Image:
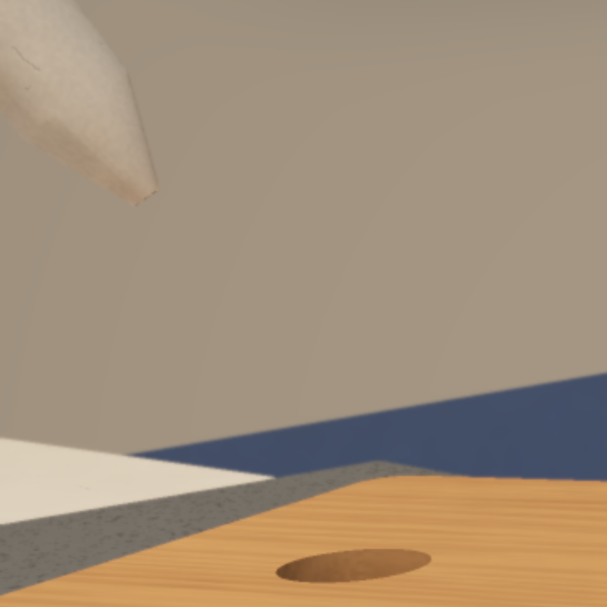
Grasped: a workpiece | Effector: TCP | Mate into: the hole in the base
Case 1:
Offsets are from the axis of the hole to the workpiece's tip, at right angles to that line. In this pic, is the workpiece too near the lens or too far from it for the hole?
Too far
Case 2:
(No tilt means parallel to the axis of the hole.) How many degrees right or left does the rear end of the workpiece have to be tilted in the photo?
32° right.
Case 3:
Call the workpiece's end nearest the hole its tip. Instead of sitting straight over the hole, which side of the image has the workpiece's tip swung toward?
Right
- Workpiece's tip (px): (147, 197)
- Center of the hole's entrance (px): (354, 565)
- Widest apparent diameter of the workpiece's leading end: 31 px
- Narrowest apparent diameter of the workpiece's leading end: 1 px
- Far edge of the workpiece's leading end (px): (148, 197)
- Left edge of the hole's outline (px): (275, 572)
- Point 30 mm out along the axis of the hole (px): (329, 289)
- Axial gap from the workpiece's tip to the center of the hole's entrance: 4.00 cm
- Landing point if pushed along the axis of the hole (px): (183, 539)
